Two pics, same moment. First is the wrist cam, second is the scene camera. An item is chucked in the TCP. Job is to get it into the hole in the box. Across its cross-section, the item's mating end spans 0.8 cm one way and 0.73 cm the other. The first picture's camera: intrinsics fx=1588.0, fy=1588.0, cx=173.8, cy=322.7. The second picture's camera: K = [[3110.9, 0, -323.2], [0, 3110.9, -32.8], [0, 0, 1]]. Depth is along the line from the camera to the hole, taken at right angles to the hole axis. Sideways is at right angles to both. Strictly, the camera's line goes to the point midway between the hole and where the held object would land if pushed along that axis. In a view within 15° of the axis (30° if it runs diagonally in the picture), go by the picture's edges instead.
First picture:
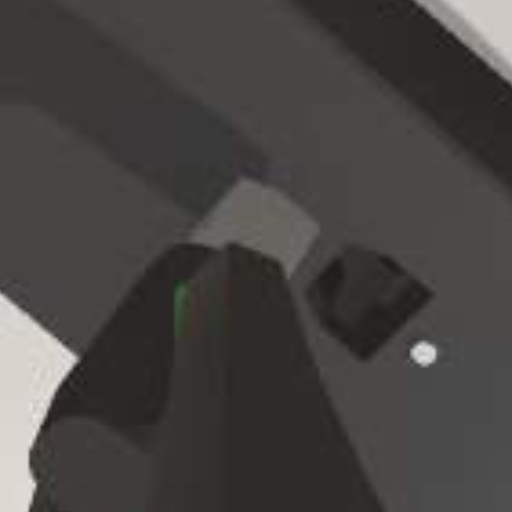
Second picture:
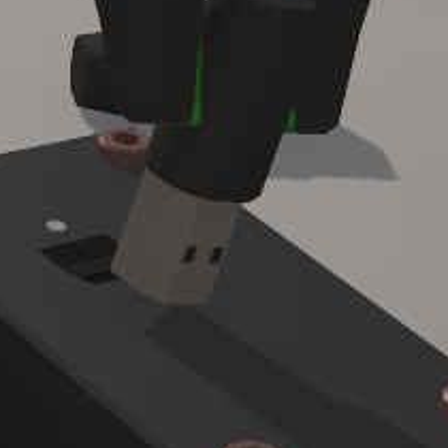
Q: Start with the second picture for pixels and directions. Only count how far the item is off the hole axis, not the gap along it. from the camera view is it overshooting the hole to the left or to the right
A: to the right
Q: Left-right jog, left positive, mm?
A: 6.9 mm
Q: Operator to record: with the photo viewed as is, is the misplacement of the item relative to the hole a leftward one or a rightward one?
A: Rightward
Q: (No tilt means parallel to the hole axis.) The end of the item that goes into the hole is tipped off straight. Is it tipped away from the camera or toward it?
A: toward
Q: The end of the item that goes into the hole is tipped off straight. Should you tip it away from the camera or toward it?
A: away
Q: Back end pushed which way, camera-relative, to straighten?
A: Toward the camera.
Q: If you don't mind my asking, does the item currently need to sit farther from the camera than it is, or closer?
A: farther
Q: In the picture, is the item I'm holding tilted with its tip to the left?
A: Yes
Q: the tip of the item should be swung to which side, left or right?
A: right
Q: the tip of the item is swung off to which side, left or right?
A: left
